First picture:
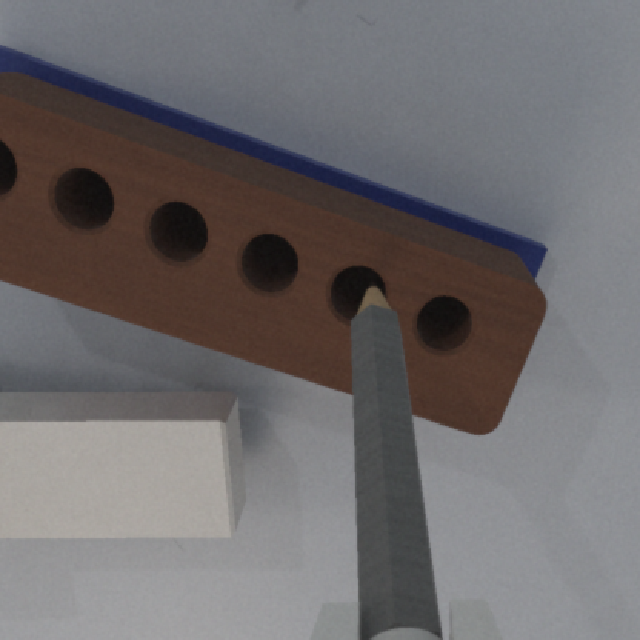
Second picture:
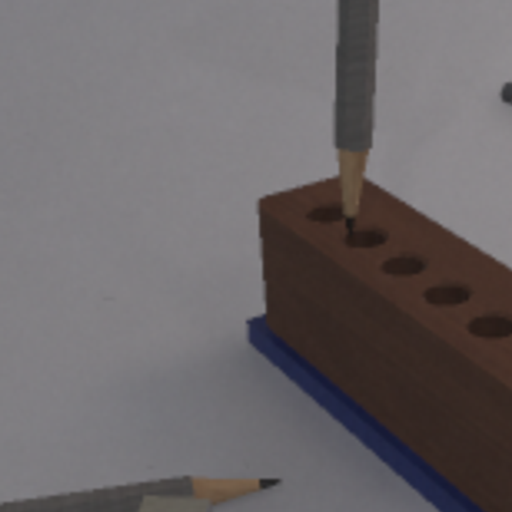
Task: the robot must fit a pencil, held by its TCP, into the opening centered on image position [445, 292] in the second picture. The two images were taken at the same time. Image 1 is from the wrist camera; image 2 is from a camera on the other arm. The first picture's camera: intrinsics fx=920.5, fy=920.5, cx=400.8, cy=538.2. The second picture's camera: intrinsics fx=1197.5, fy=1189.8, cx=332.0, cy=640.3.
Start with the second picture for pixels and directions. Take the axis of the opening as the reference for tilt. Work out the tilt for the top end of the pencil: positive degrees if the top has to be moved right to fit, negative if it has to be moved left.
-3.1°
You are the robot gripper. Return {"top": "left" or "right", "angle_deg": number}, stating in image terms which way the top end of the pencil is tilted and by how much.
{"top": "right", "angle_deg": 3.1}
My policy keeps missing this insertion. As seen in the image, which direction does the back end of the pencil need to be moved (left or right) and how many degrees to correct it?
Left, 3.1 degrees
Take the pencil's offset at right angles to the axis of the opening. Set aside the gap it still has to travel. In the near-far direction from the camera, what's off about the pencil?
It's too far from the camera.
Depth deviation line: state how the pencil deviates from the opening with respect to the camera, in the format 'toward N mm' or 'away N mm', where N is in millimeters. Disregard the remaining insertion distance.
away 33.2 mm
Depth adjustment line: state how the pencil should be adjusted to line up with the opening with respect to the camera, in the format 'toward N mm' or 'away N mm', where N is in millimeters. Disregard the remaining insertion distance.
toward 33.2 mm
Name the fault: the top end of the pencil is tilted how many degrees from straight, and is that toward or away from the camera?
8.6 degrees away from the camera
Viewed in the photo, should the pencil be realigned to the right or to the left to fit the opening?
Right
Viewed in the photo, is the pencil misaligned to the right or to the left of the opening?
Left
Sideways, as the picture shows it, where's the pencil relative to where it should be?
Too far left
